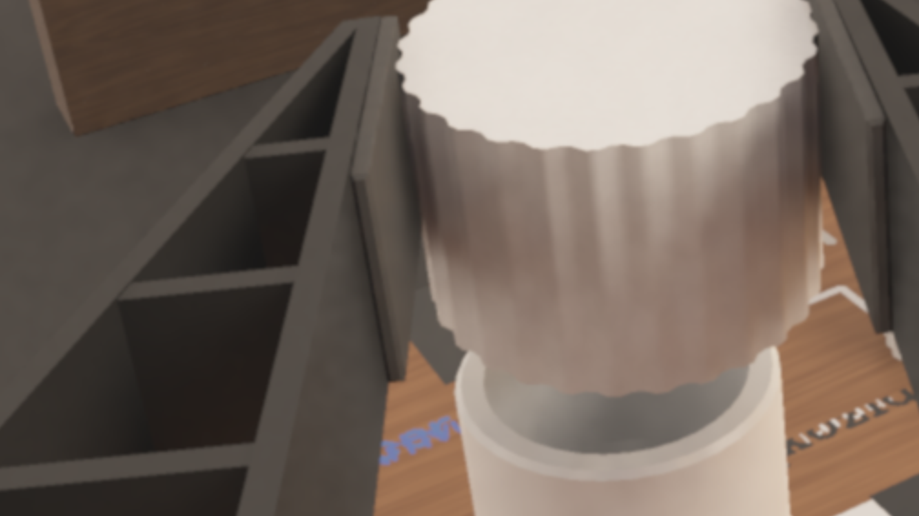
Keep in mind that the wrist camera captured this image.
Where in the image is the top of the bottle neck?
(615, 367)
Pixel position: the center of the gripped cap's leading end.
(625, 267)
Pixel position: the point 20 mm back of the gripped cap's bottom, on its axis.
(608, 75)
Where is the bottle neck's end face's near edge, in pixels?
(626, 469)
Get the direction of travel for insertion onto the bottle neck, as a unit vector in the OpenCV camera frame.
[0.12, 0.89, 0.43]
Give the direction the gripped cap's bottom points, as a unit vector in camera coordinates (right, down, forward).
[0.10, 0.87, 0.48]
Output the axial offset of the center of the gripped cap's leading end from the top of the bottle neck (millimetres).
11.1 mm
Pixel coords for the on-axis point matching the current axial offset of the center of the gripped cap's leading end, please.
(603, 267)
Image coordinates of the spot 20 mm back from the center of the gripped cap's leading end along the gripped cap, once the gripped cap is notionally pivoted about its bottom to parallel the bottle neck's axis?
(603, 69)
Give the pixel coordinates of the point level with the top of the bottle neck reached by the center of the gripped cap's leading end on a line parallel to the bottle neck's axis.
(636, 367)
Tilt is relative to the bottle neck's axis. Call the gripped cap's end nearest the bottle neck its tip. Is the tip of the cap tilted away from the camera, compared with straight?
Yes
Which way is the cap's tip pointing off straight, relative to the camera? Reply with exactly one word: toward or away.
away
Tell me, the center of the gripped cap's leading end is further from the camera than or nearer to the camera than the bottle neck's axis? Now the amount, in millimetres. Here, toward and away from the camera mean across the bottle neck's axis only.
Nearer, 0.3 mm
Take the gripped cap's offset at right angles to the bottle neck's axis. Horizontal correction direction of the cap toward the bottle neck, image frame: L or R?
L
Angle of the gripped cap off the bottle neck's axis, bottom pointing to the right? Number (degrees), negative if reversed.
-1.1
